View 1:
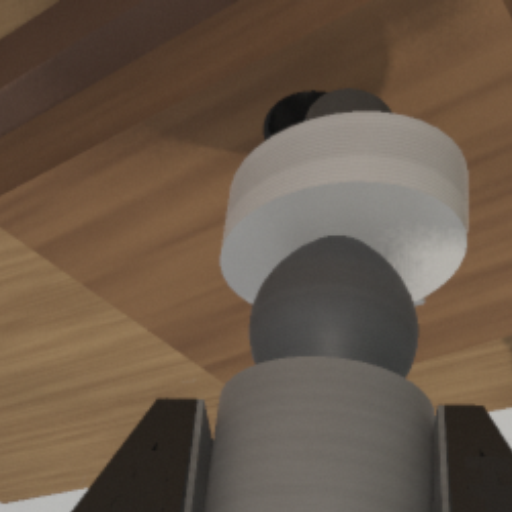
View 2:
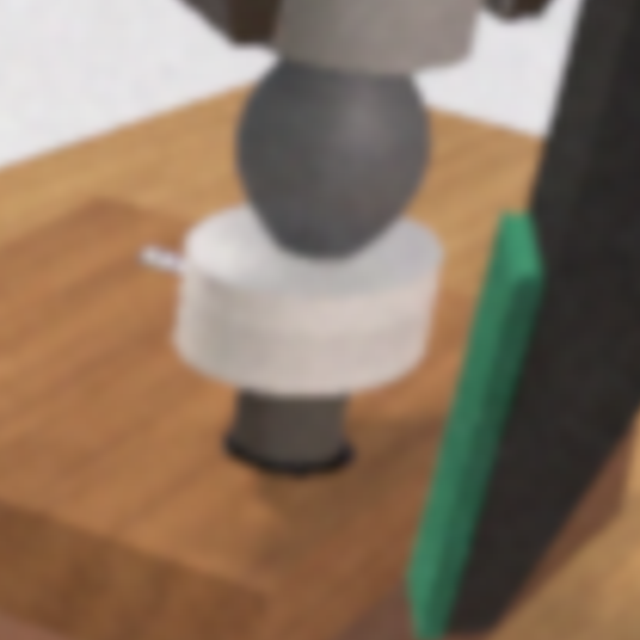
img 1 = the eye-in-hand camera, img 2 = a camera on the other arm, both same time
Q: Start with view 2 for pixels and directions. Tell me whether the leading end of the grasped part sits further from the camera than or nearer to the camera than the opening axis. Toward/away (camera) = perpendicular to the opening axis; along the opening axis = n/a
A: Nearer

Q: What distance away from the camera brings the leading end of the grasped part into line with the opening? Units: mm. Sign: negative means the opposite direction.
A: 8.6

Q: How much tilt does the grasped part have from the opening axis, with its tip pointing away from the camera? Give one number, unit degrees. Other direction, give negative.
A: -1

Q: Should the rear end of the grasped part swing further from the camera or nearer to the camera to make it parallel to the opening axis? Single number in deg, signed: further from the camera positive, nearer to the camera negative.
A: -1

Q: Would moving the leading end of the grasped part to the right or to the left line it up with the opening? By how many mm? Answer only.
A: Right, 0.4 mm

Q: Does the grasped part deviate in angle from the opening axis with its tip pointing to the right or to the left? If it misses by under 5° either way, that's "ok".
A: ok

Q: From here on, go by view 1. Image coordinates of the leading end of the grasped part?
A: [351, 124]

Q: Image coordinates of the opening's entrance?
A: [317, 134]

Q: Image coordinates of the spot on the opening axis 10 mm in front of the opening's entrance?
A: [314, 188]

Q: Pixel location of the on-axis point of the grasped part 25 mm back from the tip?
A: [338, 275]

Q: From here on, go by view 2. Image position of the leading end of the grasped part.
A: [285, 439]

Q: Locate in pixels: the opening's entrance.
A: [288, 447]

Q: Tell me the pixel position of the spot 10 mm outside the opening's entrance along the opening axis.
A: [298, 367]

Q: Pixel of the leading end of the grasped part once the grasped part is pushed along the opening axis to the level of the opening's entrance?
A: [280, 480]

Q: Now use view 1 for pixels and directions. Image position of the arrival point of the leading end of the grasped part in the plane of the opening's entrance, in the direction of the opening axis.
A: [352, 96]

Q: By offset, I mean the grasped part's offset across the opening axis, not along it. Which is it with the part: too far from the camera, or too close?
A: Too close to the camera, 7.2 mm.
